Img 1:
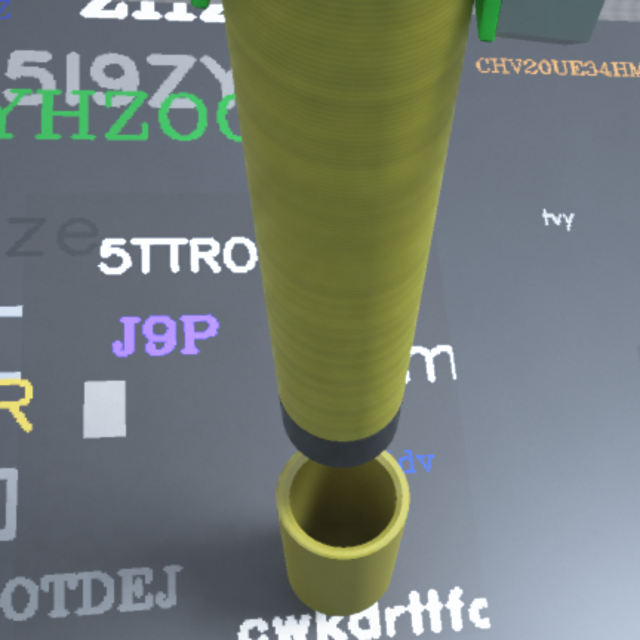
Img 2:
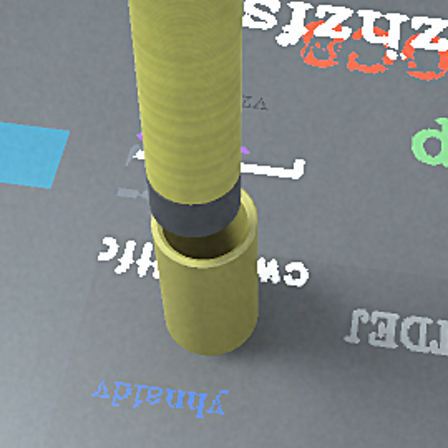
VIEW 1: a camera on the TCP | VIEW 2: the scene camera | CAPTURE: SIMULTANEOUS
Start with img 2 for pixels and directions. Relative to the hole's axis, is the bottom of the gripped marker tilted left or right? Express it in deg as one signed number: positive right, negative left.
-1.3

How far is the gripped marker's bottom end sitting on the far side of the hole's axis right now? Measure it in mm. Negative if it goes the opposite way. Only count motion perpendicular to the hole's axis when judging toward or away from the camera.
-6.7

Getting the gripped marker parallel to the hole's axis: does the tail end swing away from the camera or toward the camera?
toward

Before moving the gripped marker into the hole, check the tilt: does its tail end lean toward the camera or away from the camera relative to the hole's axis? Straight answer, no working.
away
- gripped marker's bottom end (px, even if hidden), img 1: (341, 415)
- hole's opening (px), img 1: (343, 495)
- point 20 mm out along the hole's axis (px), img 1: (345, 450)
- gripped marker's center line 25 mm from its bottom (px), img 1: (342, 342)
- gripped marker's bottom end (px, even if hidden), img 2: (195, 201)
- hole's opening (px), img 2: (204, 219)
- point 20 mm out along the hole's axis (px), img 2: (201, 168)
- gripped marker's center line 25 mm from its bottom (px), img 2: (191, 124)
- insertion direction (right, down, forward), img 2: [-0.04, 0.63, 0.78]
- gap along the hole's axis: 18.1 mm
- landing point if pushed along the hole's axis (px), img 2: (199, 246)
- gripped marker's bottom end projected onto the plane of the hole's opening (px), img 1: (339, 459)
